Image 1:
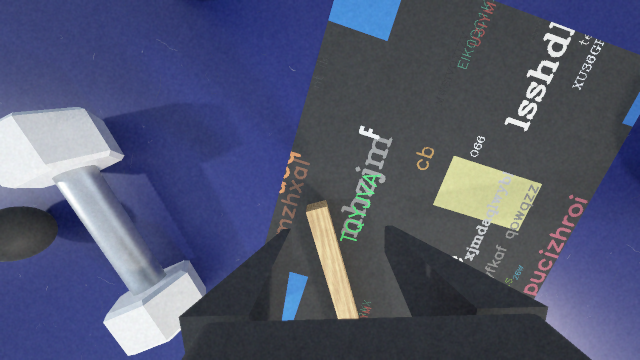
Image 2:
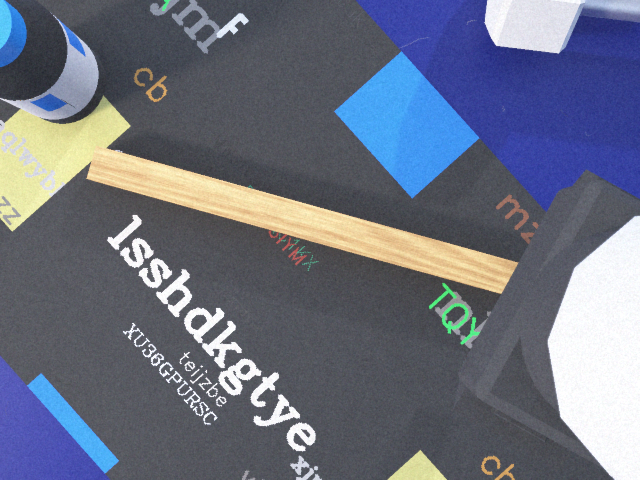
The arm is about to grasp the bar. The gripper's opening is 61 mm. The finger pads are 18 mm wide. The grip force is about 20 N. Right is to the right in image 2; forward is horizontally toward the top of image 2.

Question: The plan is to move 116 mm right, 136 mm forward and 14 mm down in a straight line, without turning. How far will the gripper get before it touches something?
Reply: About 150 mm
